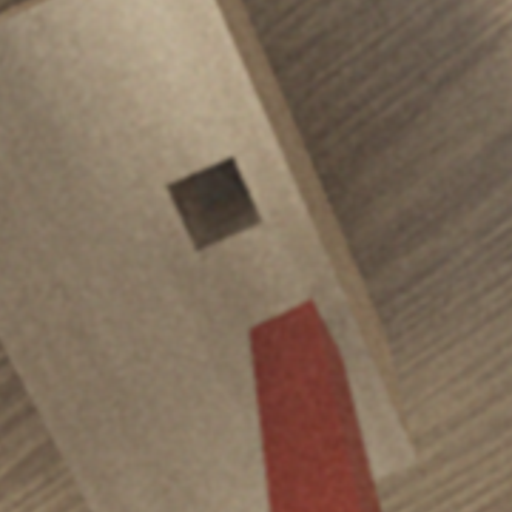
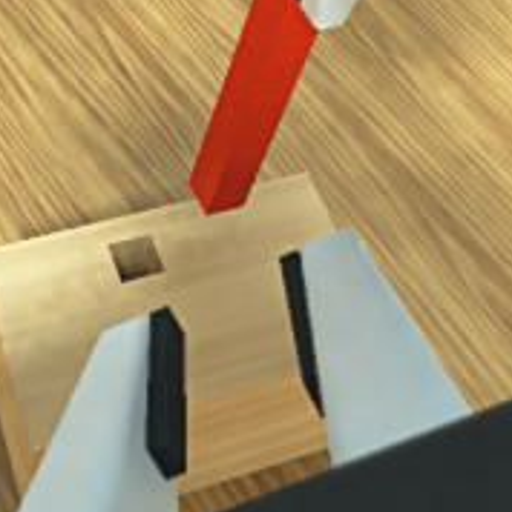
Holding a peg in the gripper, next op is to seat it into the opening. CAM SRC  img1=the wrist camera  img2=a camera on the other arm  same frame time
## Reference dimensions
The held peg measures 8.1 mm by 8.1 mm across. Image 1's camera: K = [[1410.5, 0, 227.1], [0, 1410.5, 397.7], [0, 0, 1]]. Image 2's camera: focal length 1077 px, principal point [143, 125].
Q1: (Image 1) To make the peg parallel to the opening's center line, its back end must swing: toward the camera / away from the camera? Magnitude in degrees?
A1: Toward, 5°

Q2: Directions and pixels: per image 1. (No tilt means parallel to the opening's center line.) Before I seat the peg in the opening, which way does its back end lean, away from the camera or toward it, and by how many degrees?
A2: Away from the camera, by 5 degrees.

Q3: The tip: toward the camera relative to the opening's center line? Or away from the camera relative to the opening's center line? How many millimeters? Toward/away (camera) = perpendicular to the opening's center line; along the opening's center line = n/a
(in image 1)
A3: Away, 13.3 mm

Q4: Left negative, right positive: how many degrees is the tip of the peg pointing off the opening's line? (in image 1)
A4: -3°

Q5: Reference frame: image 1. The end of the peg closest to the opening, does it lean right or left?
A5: It leans left.

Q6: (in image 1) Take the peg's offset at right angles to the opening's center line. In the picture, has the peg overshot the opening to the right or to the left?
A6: It has overshot to the right.

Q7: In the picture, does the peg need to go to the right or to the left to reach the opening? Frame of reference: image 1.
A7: It needs to go to the left.

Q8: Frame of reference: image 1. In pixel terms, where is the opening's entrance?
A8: [214, 204]

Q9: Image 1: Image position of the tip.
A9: [295, 340]

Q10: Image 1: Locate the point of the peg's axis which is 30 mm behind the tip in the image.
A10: [318, 467]

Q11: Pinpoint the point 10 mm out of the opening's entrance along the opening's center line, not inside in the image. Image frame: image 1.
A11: [211, 224]

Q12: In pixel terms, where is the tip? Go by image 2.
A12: [215, 195]

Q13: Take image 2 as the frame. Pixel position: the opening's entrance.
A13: [135, 258]

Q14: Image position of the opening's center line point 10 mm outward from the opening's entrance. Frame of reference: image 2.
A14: [140, 230]

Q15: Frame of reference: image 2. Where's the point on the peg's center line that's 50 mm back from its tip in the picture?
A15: [288, 7]

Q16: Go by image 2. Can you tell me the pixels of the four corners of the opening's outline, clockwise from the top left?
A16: [107, 244], [150, 233], [165, 271], [121, 283]

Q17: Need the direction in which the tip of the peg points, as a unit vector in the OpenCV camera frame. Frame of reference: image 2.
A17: [-0.18, 0.64, 0.75]

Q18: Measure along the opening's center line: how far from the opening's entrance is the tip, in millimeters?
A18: 10.4 mm

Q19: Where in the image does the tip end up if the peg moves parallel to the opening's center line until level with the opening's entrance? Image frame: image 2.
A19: [208, 224]

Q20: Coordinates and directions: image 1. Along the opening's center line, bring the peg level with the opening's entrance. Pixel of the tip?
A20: [293, 313]
